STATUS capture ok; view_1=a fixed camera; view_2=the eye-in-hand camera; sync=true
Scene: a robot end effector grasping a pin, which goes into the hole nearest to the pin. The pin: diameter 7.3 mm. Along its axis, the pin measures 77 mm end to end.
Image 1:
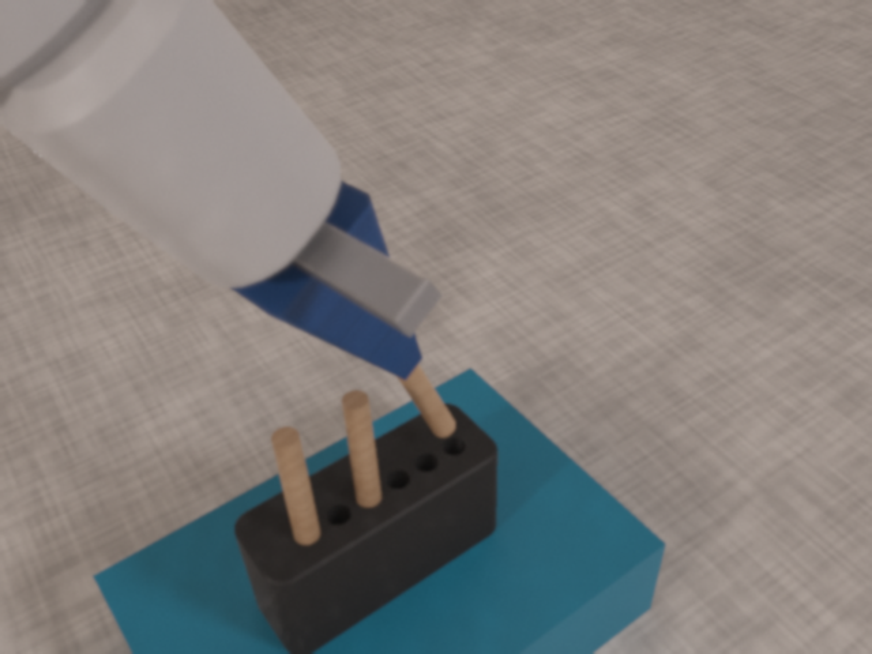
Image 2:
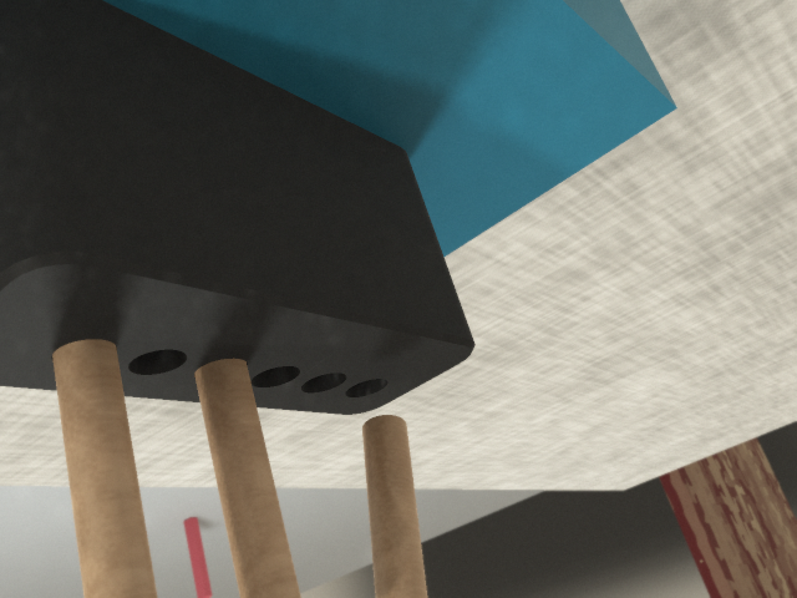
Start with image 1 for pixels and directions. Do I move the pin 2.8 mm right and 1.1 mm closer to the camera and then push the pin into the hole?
Not yet. Tilt the pin's tail end 17° right and 9° farther from the camera, pivoting on its tip. Then make that move, and guide it straight in.
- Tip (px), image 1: (444, 426)
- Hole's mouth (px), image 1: (453, 446)
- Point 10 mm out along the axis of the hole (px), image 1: (453, 425)
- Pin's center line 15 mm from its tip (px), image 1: (427, 401)
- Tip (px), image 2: (384, 427)
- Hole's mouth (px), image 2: (366, 388)
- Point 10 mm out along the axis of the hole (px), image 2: (382, 443)
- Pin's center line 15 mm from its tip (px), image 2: (392, 511)
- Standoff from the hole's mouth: 8.2 mm
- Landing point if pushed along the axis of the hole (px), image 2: (370, 381)
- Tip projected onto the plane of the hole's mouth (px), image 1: (444, 444)
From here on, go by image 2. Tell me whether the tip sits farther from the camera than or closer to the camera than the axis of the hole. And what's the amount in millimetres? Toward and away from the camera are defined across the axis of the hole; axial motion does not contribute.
2.8 mm closer
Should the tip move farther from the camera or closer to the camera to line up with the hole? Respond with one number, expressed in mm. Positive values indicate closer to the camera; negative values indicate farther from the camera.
-2.8
